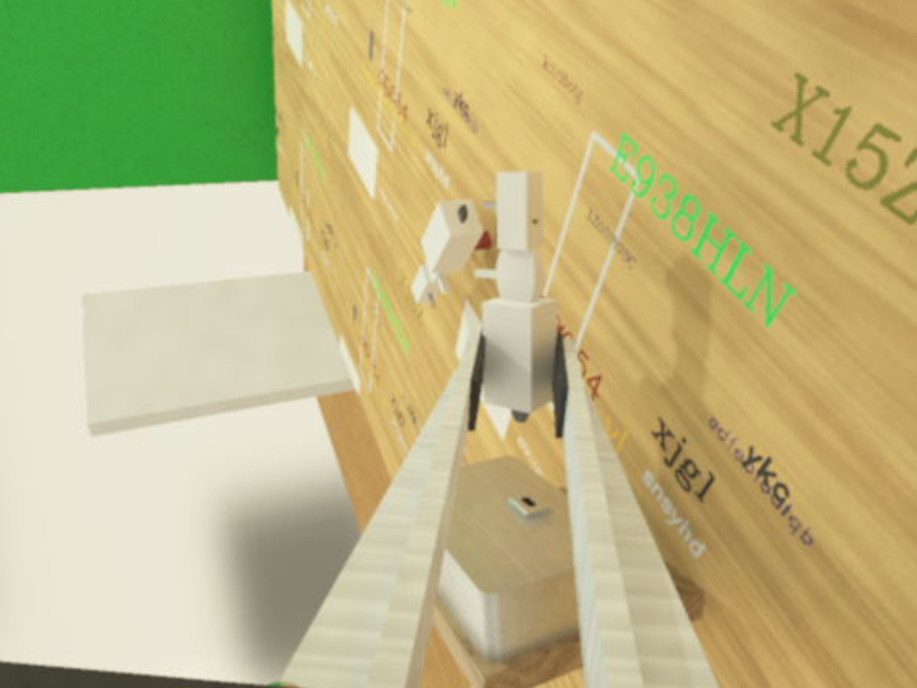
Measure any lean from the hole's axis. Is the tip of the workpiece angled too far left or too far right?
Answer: Too far left
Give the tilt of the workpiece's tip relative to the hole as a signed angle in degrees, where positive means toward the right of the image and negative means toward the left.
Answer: -2°
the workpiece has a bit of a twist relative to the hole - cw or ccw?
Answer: ccw
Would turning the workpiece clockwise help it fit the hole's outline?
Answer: Yes.
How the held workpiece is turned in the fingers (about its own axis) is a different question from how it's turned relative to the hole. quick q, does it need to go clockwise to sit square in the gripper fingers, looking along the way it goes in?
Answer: no
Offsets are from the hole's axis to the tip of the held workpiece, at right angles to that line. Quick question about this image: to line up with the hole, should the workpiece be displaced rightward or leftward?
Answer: It should be displaced rightward.
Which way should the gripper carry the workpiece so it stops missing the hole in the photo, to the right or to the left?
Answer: It should carry it to the right.
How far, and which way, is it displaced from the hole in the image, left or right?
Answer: 1.4 mm left
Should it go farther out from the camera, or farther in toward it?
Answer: Farther out from the camera, 2.1 mm.
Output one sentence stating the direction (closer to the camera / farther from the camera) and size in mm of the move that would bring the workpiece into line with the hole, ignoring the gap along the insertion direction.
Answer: Move it 2.1 mm farther from the camera.
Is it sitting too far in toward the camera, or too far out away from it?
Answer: Too far in toward the camera
